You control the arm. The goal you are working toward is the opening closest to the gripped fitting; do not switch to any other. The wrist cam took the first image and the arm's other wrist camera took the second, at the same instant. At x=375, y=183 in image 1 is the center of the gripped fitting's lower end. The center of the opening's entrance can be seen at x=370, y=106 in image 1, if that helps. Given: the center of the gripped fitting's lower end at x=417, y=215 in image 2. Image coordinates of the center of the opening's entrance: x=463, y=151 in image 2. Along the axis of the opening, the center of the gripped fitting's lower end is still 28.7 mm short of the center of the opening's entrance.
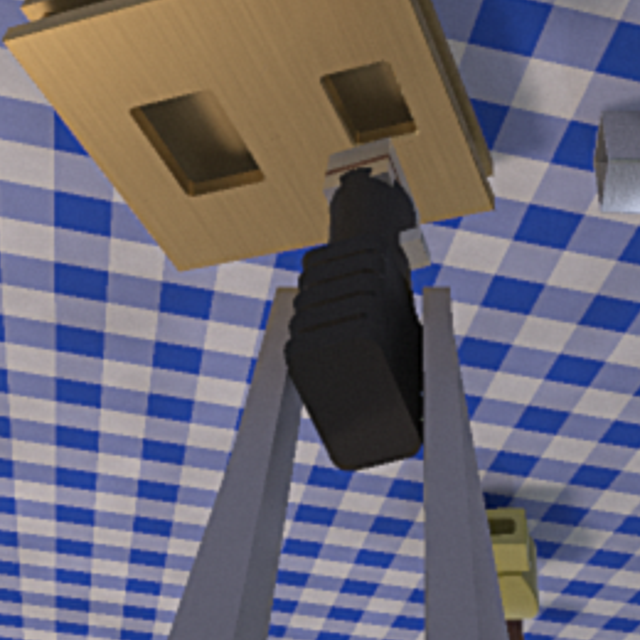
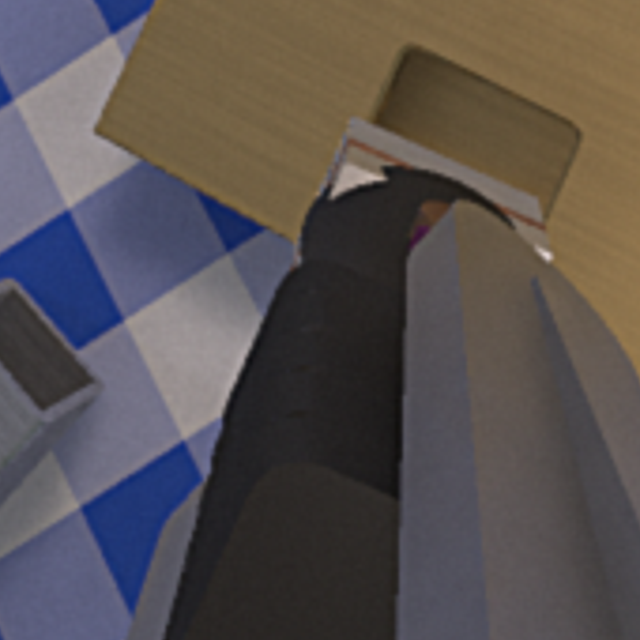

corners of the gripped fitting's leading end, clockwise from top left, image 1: x=332, y=154, x=389, y=137, x=418, y=212, x=362, y=228
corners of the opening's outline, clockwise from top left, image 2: x=406, y=45, x=579, y=131, x=522, y=262, x=349, y=170
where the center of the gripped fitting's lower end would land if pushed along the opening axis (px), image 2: x=461, y=187
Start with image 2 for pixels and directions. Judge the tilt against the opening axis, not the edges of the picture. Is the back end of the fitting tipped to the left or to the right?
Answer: right
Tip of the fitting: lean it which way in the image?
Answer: Right
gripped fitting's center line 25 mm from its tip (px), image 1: x=370, y=246
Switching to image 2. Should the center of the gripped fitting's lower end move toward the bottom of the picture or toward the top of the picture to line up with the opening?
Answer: up
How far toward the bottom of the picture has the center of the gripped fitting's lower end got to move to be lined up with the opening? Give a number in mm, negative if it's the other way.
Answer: -4
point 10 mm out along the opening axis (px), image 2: x=449, y=158
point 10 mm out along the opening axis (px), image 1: x=367, y=134
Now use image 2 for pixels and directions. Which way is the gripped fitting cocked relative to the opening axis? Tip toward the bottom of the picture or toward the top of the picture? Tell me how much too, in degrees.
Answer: up, 12°
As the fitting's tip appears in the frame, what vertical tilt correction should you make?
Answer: Tip tilted down
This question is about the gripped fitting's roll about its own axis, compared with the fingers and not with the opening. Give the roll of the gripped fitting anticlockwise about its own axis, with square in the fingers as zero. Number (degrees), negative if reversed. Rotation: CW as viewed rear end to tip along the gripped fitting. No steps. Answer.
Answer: 18
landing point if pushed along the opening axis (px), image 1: x=383, y=98
